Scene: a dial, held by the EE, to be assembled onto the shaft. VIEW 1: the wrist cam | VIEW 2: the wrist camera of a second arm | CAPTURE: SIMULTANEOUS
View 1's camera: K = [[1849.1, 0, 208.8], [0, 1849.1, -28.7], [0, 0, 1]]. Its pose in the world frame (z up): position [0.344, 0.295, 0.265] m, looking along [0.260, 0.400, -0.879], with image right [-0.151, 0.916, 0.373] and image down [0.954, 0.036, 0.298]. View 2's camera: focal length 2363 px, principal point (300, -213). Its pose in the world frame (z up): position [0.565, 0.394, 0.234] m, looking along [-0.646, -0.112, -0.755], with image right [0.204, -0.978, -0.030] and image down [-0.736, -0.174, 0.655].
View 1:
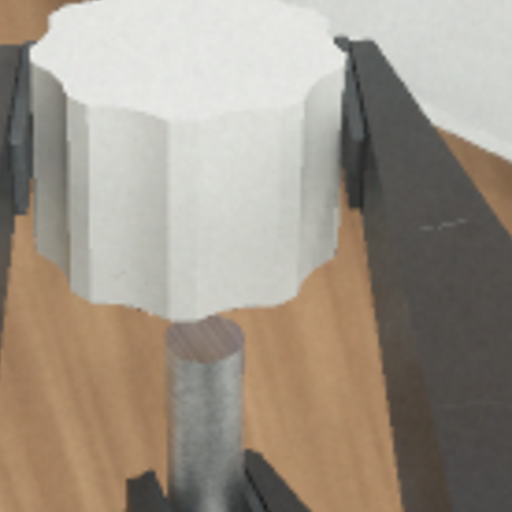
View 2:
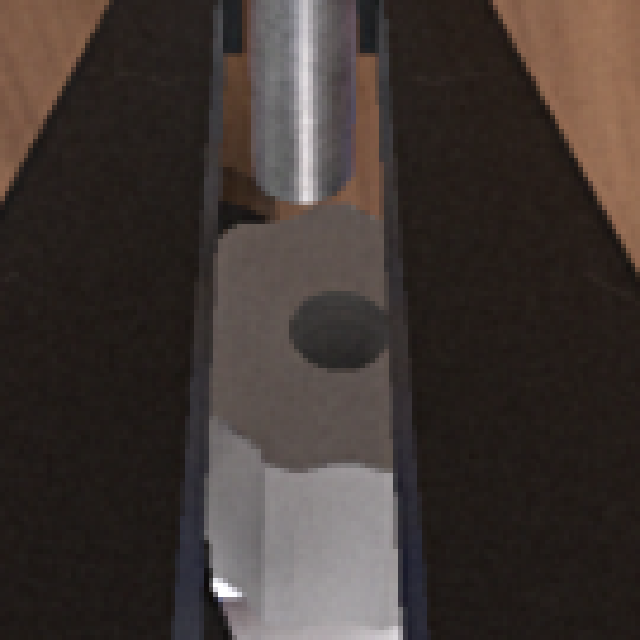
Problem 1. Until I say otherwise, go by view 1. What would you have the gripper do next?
Swing the dial's rear end 3° toward the camera, pivoting on its leading end. Move the dial 1.6 mm right and 3.8 mm away from the camera. Then slide it straight on.
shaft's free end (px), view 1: (204, 337)
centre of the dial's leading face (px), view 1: (186, 236)
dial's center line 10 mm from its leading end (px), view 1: (187, 142)
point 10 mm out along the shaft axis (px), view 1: (203, 253)
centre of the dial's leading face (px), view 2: (339, 330)
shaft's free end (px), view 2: (303, 166)
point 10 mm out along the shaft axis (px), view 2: (304, 260)
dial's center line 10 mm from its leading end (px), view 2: (335, 412)
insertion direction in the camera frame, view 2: [-0.01, -0.83, -0.56]
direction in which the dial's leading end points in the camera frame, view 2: [0.02, -0.81, -0.59]
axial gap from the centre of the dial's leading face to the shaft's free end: 14.6 mm
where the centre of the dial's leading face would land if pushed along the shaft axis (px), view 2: (340, 194)
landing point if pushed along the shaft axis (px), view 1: (188, 362)

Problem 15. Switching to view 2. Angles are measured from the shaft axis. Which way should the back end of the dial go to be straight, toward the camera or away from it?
Toward the camera, by 2°.

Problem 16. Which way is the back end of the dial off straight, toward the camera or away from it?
Away from the camera, by 2°.
